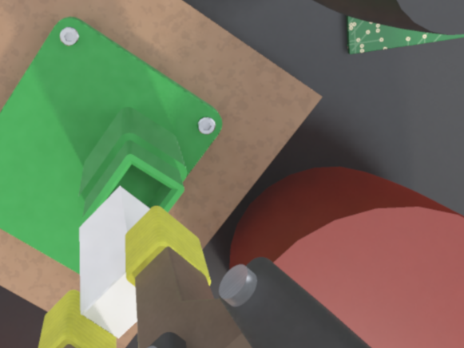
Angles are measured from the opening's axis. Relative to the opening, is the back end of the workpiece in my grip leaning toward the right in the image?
Yes

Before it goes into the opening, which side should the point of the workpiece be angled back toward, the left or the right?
It should be angled back toward the right.

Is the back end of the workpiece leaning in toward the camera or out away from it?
away

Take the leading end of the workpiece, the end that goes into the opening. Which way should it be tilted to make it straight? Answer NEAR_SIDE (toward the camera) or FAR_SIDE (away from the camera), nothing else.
FAR_SIDE

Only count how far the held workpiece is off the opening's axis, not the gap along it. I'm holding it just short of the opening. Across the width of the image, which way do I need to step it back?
To the right.

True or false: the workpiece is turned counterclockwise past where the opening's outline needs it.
False

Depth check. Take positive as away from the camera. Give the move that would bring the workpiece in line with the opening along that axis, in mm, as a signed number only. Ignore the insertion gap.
+1.4

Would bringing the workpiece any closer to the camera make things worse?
Yes

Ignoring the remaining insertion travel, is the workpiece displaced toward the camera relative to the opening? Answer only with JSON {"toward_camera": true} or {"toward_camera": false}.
{"toward_camera": true}
